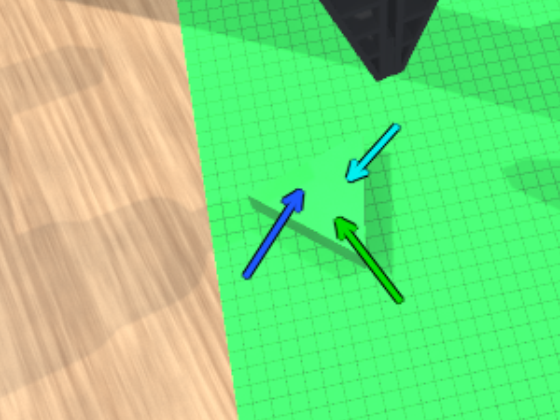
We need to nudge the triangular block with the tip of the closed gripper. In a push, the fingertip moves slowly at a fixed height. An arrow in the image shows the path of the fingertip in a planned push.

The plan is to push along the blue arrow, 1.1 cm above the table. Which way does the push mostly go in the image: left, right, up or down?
up

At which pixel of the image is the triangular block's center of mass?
(326, 200)

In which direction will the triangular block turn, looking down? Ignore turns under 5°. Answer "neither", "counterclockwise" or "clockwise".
clockwise
